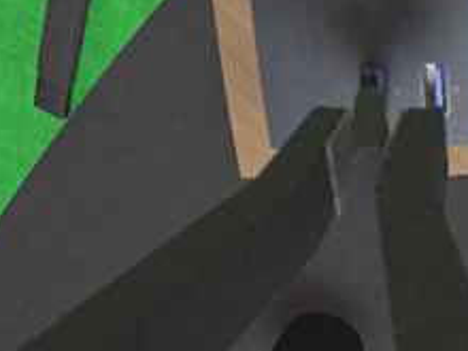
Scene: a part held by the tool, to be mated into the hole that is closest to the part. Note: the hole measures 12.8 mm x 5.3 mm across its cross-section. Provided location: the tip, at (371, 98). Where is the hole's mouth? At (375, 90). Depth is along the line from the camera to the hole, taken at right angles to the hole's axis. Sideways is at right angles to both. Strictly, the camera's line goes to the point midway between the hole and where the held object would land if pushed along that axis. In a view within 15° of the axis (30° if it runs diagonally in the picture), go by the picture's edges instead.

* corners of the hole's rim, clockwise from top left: (362, 66), (384, 65), (388, 114), (367, 114)
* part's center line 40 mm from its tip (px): (372, 163)
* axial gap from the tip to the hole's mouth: 1.6 mm
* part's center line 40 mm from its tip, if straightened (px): (343, 174)
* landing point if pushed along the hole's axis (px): (372, 96)
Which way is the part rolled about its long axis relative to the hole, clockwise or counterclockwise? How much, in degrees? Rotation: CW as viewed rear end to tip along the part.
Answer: 0°
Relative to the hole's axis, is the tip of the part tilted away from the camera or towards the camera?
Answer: away
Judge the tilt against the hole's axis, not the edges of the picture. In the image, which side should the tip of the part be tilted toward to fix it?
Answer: Right
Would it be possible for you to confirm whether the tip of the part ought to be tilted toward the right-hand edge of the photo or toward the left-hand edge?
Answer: It ought to be tilted toward the right-hand edge.
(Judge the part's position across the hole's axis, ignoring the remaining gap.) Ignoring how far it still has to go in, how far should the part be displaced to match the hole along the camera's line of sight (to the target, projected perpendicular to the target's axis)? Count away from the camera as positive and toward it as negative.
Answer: -1.7 mm
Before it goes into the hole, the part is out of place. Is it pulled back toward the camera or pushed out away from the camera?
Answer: Pushed out
